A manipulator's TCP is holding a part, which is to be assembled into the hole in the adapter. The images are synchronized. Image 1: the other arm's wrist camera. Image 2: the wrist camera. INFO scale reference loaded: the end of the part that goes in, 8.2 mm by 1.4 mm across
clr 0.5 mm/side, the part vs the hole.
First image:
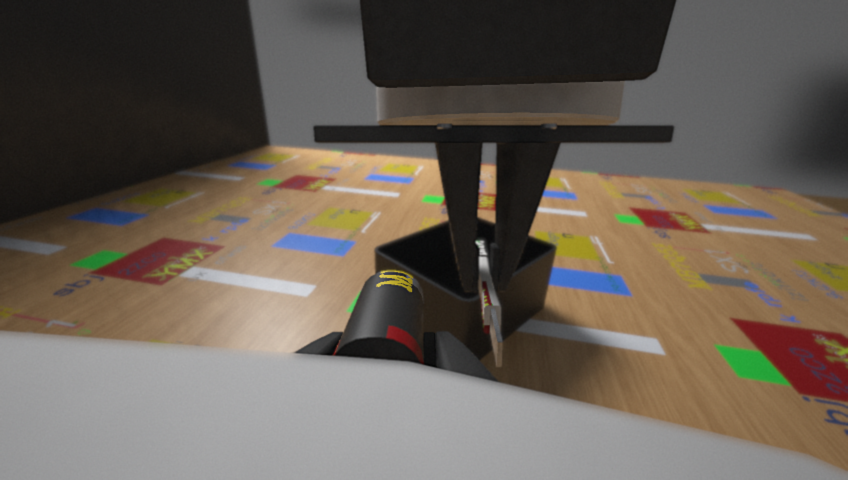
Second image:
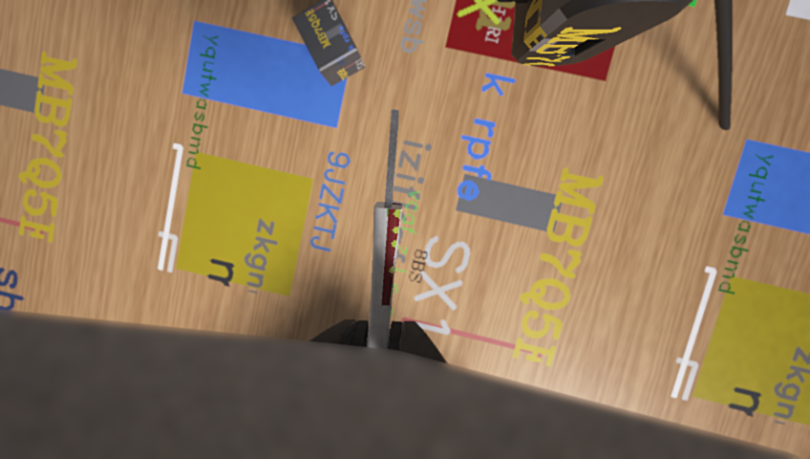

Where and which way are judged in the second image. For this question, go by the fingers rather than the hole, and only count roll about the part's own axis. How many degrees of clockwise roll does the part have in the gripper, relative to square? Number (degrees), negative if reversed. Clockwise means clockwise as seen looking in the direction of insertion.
3
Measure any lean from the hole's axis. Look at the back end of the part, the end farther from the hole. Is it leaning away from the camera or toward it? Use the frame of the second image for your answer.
Toward it
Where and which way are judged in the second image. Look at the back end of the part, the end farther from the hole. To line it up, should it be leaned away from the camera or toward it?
Away
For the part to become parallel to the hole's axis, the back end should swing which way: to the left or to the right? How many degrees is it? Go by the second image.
right, 3°
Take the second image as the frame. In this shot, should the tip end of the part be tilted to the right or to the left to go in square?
It should be tilted to the left.
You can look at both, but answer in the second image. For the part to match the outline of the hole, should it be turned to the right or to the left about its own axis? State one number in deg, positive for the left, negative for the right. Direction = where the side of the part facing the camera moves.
2
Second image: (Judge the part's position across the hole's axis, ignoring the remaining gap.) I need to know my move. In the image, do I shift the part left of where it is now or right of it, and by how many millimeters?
Right of it, 30 mm
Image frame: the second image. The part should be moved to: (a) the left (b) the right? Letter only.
b
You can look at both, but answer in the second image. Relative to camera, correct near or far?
Near
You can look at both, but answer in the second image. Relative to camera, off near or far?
Far
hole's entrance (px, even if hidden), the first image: (387, 344)
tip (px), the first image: (499, 354)
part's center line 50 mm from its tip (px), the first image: (483, 275)
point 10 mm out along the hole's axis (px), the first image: (390, 323)
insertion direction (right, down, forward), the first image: [0.00, 0.27, -0.96]
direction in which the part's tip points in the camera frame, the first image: [-0.07, 0.33, -0.94]
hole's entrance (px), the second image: (580, 48)
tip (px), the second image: (395, 112)
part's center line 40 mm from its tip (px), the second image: (380, 311)
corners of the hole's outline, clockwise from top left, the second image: (560, 56), (588, 39), (604, 39), (574, 56)
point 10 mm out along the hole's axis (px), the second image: (572, 116)
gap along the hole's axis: 9 mm
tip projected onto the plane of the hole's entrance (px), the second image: (395, 61)
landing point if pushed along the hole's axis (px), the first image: (507, 376)
